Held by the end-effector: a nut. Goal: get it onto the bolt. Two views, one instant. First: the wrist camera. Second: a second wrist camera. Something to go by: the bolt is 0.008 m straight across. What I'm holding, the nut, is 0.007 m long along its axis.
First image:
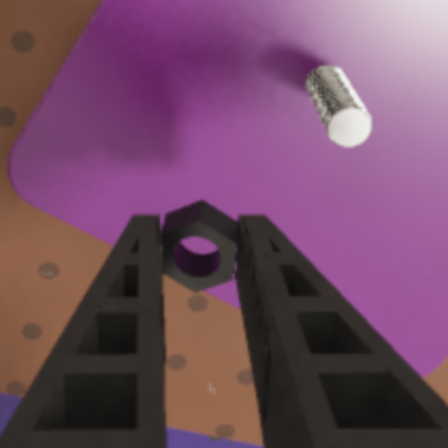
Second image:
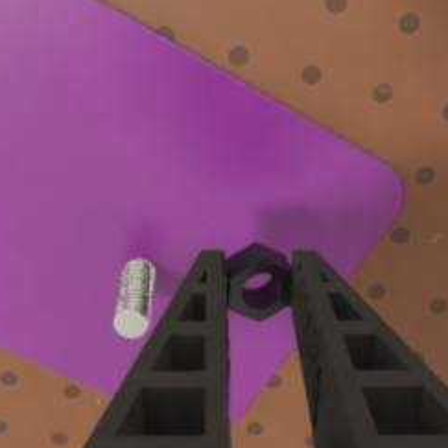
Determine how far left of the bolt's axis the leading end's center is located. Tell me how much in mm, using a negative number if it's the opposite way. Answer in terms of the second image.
-25.8
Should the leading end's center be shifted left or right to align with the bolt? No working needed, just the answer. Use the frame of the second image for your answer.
left
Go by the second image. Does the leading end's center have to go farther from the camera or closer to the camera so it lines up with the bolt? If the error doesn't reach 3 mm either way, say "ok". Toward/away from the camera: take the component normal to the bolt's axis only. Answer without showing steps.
farther
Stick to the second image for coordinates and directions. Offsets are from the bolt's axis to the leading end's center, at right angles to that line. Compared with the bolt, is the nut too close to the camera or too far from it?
Too close
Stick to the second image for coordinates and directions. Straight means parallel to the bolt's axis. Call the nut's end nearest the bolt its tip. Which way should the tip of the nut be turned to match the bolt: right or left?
Right
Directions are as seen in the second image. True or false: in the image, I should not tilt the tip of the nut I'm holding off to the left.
True
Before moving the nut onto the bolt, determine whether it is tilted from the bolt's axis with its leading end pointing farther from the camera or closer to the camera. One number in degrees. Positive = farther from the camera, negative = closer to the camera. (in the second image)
1
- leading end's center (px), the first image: (200, 234)
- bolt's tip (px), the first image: (350, 128)
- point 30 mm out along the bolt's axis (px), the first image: (403, 225)
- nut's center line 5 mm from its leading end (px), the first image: (197, 251)
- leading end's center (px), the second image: (253, 271)
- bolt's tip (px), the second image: (131, 324)
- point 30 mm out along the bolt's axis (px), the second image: (113, 435)
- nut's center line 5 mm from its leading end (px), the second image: (259, 286)
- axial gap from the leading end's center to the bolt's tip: 5.9 mm
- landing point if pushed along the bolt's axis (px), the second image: (251, 255)
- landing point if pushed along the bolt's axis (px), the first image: (198, 215)
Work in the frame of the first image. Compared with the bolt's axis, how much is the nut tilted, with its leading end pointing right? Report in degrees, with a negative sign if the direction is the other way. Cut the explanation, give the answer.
10
